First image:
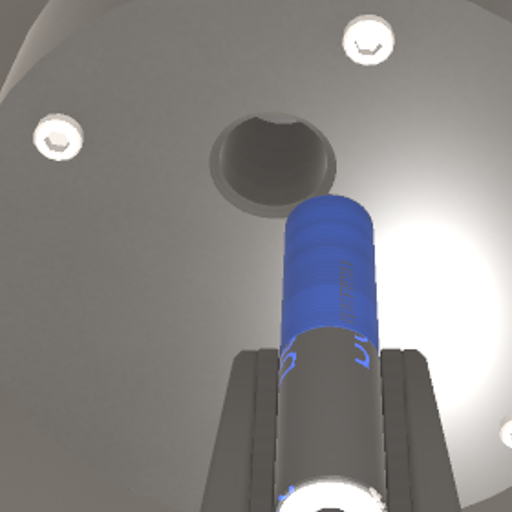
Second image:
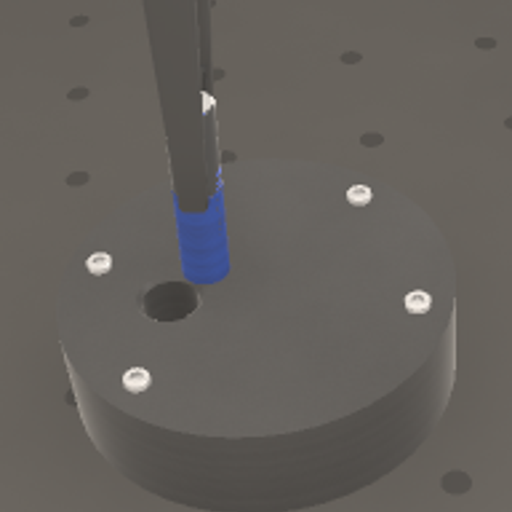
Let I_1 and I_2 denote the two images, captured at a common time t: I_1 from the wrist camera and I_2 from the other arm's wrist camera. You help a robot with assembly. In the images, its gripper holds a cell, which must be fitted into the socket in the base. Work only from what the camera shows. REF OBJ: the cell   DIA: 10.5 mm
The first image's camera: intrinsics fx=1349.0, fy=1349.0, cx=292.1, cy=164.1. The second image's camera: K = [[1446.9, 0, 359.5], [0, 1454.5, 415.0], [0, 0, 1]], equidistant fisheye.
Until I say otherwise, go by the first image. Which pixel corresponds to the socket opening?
(272,166)
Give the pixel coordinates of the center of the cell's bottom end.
(329,228)
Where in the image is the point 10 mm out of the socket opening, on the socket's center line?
(267,215)
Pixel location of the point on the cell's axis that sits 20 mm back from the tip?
(329,341)
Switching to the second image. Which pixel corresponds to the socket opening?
(169,297)
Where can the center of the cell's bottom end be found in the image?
(206,270)
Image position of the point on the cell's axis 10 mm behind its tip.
(202,234)
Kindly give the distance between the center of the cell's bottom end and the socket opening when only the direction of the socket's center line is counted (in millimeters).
2
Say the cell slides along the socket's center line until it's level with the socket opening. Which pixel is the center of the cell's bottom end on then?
(207,275)
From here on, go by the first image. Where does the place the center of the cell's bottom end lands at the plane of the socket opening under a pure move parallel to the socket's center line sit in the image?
(329,220)
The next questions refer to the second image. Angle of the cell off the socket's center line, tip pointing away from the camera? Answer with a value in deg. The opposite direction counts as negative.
-1
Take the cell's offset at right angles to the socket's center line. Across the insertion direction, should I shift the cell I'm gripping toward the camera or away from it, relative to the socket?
I should shift it toward the camera.
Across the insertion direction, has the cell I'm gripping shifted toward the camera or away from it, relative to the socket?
It has shifted away from the camera.
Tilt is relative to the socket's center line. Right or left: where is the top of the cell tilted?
right
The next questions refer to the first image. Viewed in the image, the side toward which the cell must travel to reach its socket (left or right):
Left
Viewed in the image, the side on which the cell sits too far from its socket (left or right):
Right
